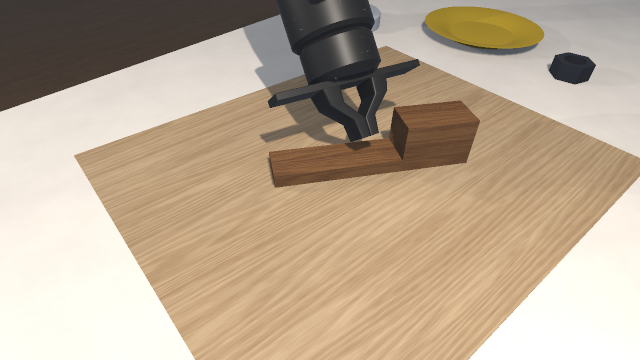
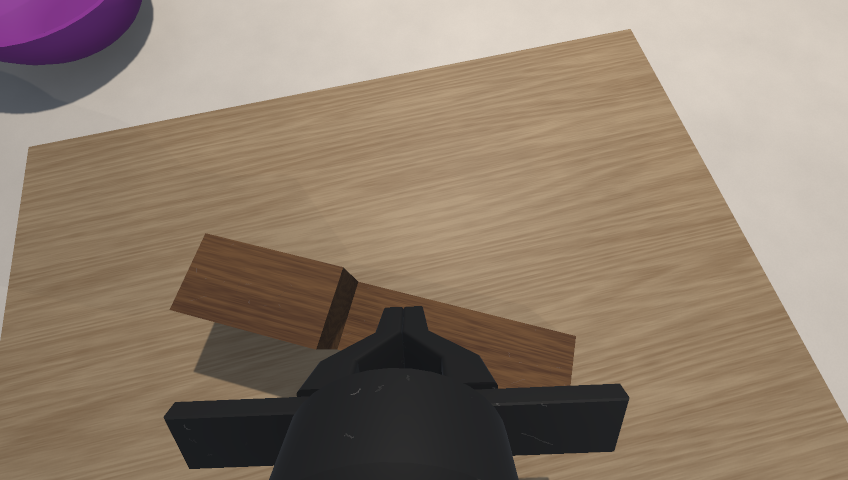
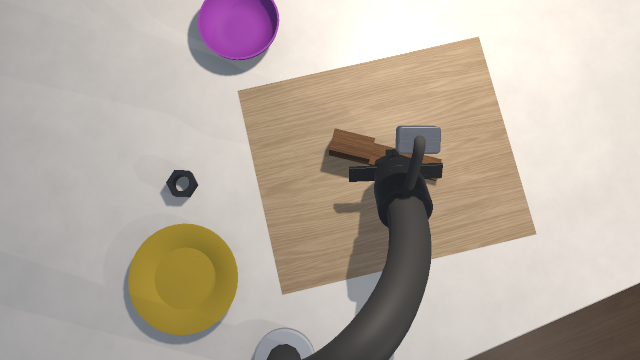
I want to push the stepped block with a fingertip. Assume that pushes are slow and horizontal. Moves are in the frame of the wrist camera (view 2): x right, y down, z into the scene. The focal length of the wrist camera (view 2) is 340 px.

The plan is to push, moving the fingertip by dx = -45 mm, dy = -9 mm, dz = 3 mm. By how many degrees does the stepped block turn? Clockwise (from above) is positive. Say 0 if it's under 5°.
0
